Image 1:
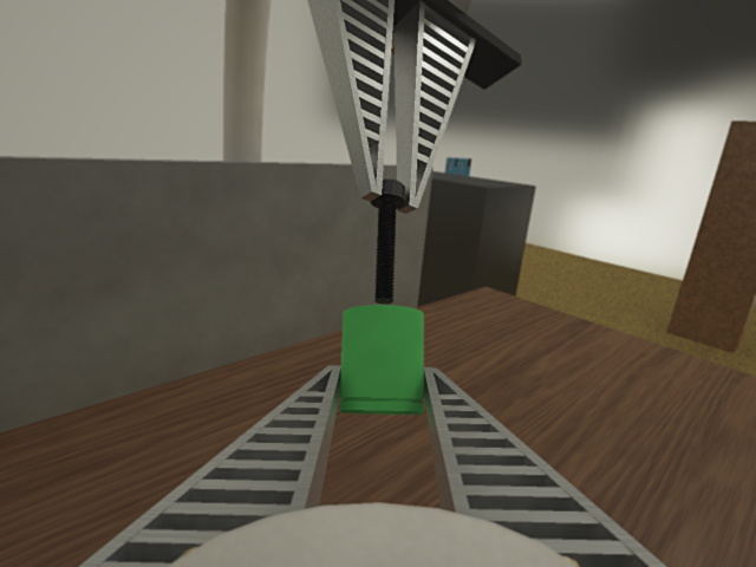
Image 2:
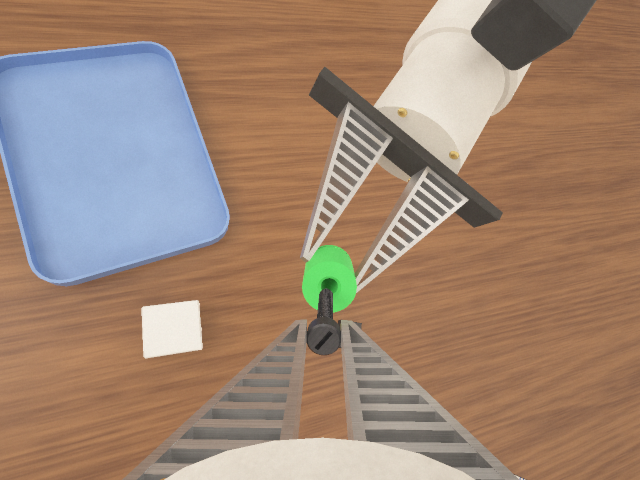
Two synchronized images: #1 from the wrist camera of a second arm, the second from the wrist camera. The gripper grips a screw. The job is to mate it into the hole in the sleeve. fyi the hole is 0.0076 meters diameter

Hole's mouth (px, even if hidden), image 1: (383, 314)
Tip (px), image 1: (384, 302)
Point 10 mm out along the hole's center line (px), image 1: (383, 281)
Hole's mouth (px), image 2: (329, 287)
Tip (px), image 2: (326, 294)
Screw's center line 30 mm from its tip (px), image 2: (324, 327)
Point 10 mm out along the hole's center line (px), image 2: (329, 296)
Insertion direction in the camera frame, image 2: [0.01, -0.24, 0.97]
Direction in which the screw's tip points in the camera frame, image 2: [0.04, -0.24, 0.97]
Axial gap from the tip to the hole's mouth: 4 mm
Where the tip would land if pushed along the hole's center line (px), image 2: (326, 291)
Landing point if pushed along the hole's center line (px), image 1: (383, 315)
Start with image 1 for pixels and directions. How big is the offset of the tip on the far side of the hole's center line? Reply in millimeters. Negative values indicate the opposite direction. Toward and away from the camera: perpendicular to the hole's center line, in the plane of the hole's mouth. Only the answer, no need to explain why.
2
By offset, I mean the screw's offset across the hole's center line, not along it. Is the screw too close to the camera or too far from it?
Too far
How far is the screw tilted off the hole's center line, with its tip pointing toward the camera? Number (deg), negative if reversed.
1
